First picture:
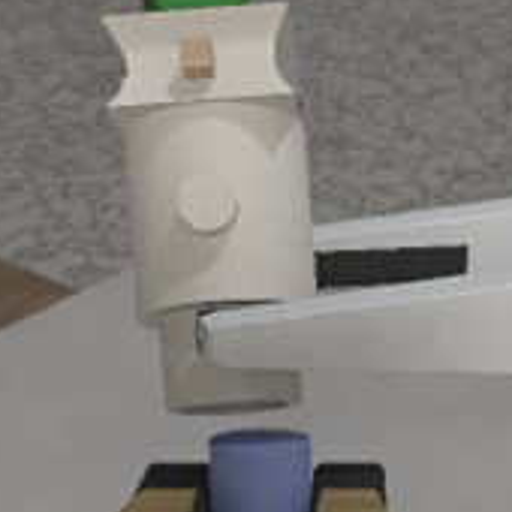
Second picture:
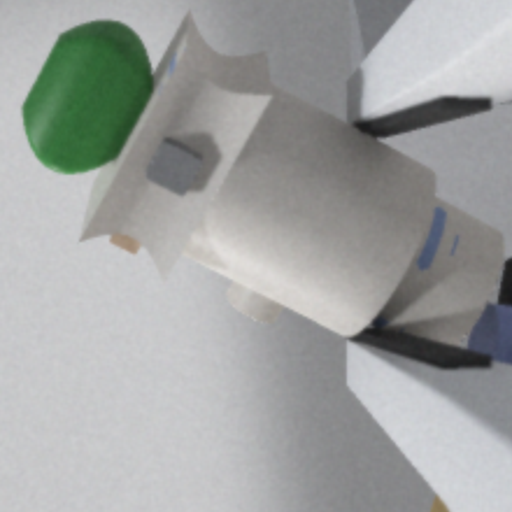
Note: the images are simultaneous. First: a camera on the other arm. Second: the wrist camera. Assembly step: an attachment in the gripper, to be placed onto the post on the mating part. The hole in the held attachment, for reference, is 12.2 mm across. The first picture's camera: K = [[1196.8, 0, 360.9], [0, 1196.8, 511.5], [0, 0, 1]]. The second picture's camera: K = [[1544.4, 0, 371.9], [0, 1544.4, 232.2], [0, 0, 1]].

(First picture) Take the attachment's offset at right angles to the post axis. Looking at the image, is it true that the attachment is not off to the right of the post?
Yes
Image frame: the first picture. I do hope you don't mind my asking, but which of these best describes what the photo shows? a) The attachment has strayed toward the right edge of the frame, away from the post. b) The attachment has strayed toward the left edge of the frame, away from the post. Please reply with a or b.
b
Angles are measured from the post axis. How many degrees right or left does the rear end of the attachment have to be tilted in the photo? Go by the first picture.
3° right.
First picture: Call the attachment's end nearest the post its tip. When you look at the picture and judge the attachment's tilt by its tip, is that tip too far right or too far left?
The tip is too far right.
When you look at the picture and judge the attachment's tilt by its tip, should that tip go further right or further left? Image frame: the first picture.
The tip should go further left.
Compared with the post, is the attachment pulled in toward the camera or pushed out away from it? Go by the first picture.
Pushed out
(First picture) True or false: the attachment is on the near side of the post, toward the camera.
False
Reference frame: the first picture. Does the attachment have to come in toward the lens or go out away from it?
in
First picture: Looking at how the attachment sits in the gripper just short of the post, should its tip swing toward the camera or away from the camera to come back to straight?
Its tip should swing 17° away from the camera.
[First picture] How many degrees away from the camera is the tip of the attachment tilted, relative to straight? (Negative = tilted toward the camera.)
-17°
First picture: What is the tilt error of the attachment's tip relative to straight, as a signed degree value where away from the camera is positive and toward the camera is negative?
-17°
